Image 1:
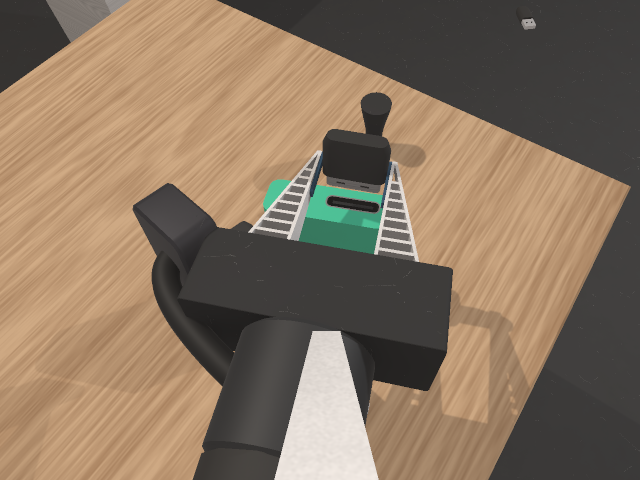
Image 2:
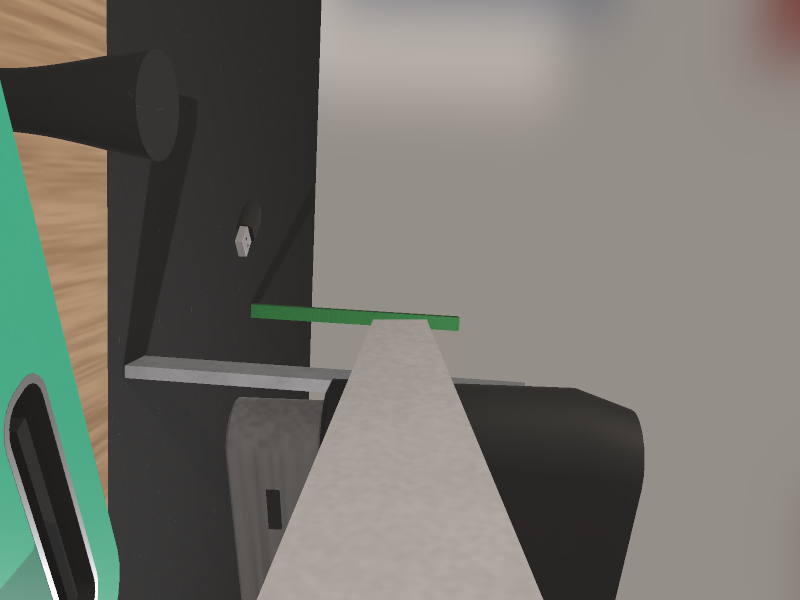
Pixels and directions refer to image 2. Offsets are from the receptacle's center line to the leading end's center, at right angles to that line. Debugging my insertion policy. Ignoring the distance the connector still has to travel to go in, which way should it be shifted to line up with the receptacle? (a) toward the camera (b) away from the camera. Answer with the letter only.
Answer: b
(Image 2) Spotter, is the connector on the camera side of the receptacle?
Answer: Yes
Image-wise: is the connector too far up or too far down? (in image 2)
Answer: Too far down
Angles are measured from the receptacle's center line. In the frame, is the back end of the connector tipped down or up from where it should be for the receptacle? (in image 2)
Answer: down
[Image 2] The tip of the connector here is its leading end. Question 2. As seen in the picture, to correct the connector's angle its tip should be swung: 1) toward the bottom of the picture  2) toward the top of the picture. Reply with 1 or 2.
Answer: 1
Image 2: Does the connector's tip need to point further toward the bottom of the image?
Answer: Yes
